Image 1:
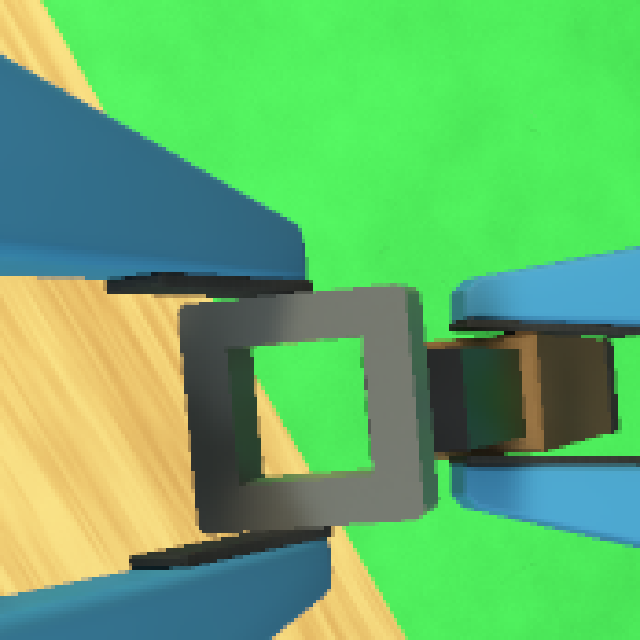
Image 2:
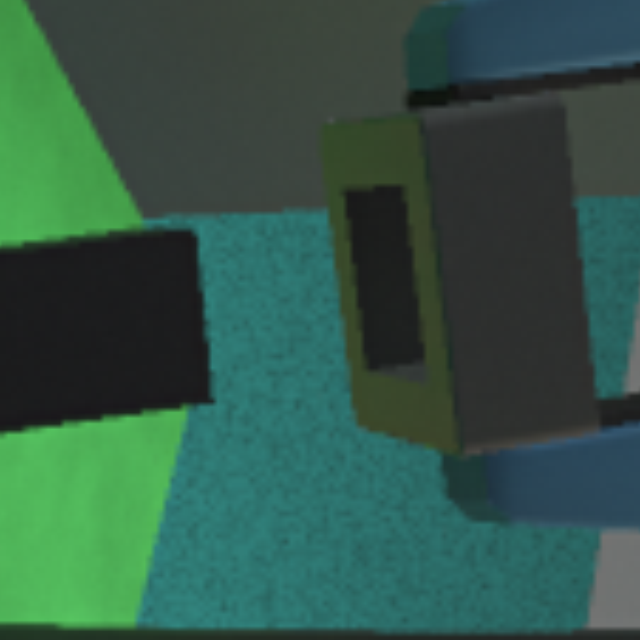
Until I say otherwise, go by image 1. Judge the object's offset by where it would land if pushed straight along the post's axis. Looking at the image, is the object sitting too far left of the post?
Yes
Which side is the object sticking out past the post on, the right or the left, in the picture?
left
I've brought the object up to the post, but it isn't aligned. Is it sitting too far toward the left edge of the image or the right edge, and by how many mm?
The left edge, 5.8 mm
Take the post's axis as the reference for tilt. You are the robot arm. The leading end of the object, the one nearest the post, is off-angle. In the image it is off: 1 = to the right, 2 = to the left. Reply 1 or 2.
2
